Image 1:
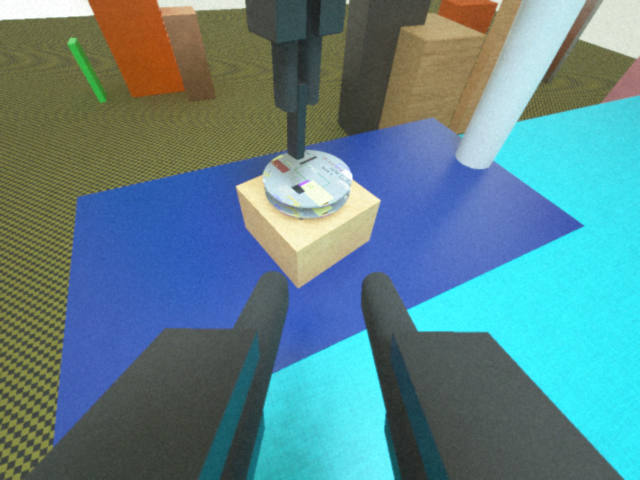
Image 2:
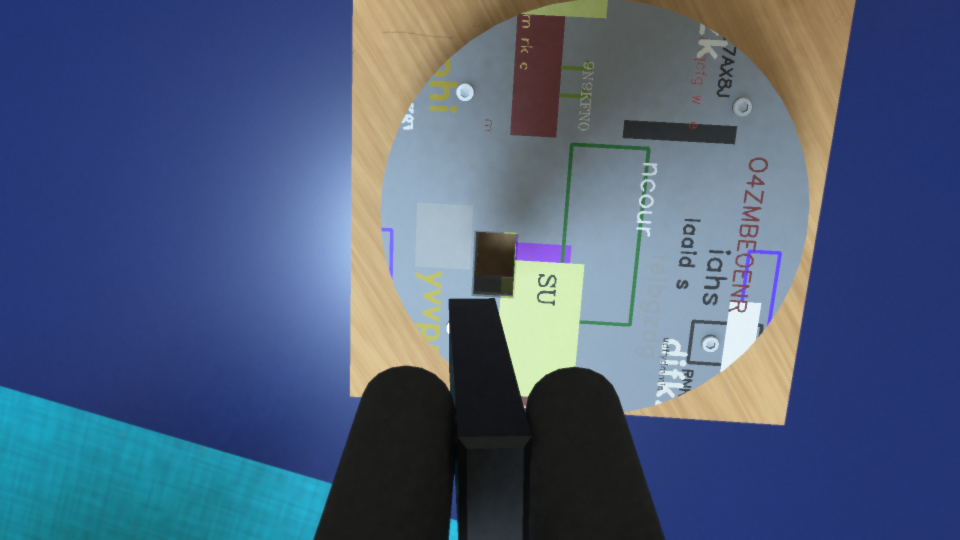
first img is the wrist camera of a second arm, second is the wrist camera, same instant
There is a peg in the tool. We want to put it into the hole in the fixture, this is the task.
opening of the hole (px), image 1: (298, 188)
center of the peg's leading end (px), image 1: (295, 156)
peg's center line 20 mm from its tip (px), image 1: (296, 135)
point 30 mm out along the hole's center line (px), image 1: (297, 164)
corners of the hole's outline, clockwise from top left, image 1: (290, 186), (297, 183), (306, 190), (299, 194)
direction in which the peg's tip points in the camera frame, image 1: [-0.08, 0.71, 0.70]
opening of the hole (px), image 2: (494, 264)
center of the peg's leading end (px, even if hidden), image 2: (471, 333)
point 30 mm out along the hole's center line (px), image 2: (490, 306)
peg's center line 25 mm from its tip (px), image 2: (478, 381)
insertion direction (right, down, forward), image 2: [0.05, -0.29, 0.96]
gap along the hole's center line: 41.6 mm
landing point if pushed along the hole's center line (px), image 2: (480, 271)
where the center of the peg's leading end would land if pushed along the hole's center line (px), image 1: (296, 190)

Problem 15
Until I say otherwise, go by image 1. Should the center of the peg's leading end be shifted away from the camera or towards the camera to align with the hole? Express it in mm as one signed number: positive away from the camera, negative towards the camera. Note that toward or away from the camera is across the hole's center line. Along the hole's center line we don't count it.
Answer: 3.3

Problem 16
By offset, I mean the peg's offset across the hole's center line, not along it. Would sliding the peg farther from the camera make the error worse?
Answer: No

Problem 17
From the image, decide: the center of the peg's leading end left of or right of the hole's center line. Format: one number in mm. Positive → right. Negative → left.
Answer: -1.5

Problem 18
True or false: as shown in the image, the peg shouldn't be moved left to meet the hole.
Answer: True

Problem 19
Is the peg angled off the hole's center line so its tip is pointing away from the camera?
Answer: no

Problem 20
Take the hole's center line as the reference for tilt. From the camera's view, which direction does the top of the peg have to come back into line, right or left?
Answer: Left

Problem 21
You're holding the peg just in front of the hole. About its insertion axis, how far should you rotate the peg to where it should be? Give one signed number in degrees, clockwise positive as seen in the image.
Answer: +3°

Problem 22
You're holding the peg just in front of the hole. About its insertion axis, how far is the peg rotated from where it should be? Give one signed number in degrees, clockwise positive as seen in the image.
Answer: -3°
